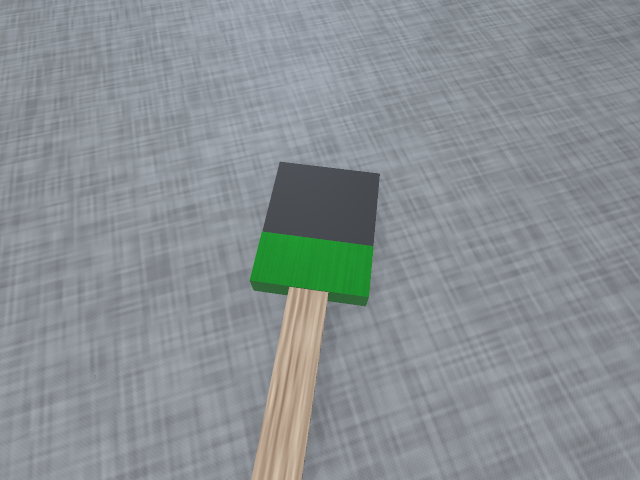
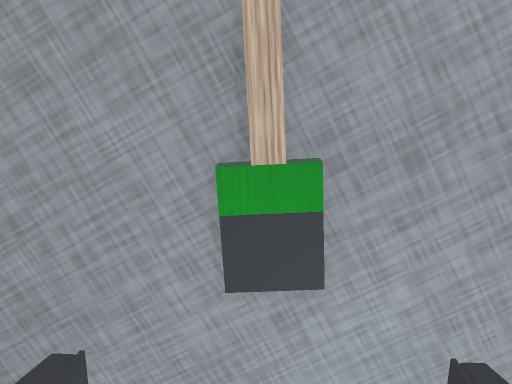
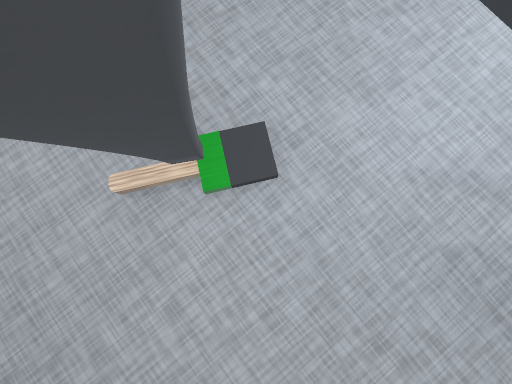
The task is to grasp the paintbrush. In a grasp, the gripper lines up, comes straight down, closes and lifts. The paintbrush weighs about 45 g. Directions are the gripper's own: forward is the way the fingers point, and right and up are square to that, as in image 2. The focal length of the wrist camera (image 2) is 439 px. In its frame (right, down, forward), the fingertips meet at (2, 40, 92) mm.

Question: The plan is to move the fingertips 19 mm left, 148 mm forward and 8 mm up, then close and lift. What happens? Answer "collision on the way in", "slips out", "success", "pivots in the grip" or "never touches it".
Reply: collision on the way in

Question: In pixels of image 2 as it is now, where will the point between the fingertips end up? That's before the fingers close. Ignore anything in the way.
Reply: (231, 182)

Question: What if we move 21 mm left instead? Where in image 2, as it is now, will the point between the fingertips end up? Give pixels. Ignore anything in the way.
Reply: (167, 382)
